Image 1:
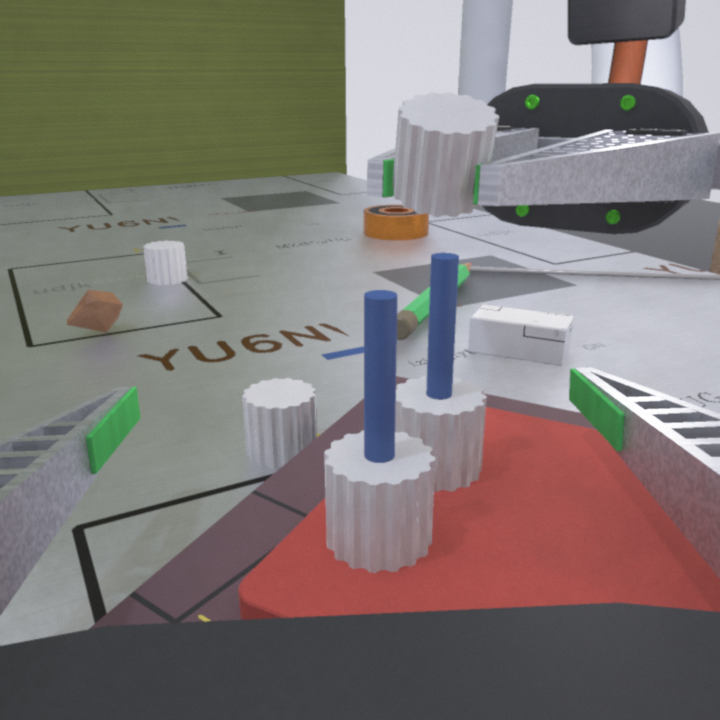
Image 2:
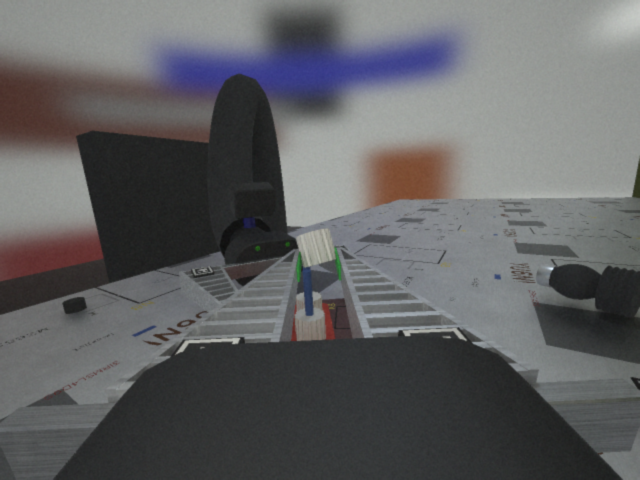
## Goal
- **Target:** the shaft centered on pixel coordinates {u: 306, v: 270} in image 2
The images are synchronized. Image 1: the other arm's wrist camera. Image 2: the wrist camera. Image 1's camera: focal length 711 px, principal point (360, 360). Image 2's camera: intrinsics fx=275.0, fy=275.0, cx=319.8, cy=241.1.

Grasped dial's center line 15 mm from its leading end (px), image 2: (314, 240)
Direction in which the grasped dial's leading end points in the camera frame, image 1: [-0.04, 0.74, 0.68]
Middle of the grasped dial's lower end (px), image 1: (438, 193)
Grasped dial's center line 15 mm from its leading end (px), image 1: (445, 132)
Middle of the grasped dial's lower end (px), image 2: (320, 263)
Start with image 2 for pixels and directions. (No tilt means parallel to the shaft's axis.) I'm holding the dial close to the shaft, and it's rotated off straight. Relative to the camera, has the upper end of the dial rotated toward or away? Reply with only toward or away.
away
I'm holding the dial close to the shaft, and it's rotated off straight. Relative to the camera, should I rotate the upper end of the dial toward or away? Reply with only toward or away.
toward
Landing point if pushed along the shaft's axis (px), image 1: (436, 236)
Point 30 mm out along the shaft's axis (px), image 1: (451, 107)
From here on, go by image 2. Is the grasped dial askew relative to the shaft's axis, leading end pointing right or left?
Right
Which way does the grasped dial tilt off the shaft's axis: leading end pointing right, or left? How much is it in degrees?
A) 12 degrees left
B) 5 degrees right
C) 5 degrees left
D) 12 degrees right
D
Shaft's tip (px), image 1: (445, 256)
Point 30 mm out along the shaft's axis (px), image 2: (304, 228)
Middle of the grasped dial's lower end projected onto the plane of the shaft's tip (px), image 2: (321, 278)
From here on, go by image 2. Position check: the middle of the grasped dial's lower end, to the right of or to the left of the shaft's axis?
Right
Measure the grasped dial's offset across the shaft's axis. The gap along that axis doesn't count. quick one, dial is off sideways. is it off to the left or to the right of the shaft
to the right
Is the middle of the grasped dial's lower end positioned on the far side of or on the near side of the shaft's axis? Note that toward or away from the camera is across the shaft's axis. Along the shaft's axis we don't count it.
Near side
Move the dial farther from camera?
Yes
